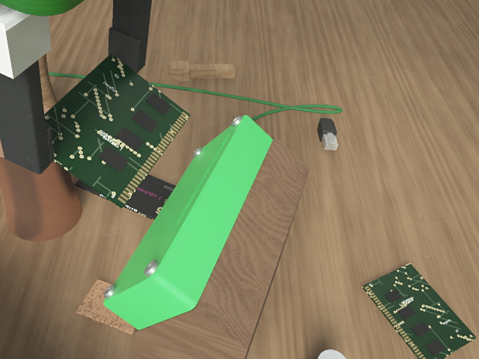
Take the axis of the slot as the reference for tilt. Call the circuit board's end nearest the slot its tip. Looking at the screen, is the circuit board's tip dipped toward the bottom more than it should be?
No

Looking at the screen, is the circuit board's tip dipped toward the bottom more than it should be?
No

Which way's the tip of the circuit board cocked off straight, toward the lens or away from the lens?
Toward

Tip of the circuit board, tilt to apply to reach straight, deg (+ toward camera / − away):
-5.1°

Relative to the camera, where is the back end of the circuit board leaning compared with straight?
Away from the camera

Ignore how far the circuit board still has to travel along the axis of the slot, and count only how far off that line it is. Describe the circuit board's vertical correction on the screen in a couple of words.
Move it up

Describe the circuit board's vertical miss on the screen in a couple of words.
Too far down
